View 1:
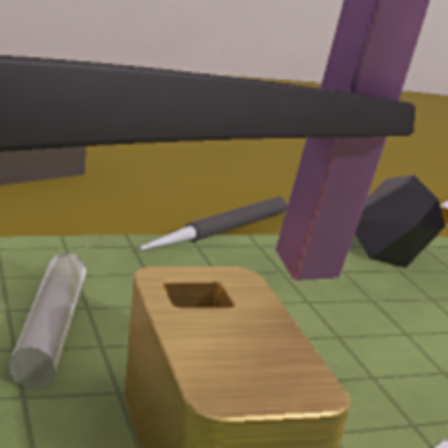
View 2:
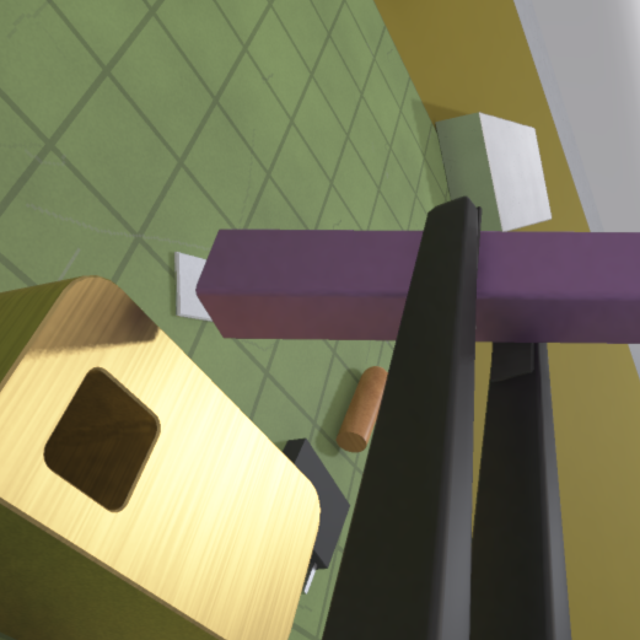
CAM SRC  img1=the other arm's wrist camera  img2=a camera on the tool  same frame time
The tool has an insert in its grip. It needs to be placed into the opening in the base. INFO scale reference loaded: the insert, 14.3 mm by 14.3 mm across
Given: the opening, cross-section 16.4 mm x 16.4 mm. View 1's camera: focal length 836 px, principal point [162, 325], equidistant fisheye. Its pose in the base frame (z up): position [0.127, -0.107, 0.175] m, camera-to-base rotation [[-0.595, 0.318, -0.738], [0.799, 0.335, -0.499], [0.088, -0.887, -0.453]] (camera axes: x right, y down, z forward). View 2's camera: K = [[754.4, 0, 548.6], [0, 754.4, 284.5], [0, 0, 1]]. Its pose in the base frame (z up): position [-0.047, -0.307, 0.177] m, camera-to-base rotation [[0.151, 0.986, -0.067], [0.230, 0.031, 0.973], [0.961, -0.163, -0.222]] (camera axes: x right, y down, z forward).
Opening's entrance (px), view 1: [198, 293]
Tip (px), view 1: [307, 262]
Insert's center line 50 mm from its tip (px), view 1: [358, 97]
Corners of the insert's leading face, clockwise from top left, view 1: [273, 247], [320, 245], [341, 277], [293, 280]
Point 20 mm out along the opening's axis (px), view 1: [206, 222]
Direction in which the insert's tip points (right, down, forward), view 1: [-0.15, 0.74, 0.66]
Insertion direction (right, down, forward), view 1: [-0.09, 0.89, 0.45]
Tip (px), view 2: [223, 284]
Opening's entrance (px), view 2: [107, 439]
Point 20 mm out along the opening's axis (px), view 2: [223, 423]
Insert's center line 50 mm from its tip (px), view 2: [511, 287]
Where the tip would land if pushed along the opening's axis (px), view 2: [179, 292]
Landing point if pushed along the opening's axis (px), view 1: [302, 292]
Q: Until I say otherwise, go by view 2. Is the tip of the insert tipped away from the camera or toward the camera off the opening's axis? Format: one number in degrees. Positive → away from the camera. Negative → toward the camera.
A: -11.0
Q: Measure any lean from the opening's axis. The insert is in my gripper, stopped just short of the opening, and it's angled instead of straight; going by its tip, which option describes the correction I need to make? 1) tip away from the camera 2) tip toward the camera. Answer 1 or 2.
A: 1
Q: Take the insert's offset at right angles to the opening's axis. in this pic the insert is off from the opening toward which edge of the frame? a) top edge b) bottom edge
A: a
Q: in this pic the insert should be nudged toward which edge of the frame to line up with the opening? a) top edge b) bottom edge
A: b
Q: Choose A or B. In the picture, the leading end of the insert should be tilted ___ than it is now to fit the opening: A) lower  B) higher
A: A
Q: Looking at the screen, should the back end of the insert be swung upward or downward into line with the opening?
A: upward
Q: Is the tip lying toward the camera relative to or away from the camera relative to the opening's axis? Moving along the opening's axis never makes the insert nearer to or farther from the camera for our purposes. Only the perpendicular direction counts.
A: Away
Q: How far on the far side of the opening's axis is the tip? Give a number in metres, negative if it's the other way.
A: 0.020
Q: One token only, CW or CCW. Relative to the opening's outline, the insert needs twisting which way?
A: CW
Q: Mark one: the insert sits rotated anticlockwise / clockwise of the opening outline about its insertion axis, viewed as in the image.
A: anticlockwise
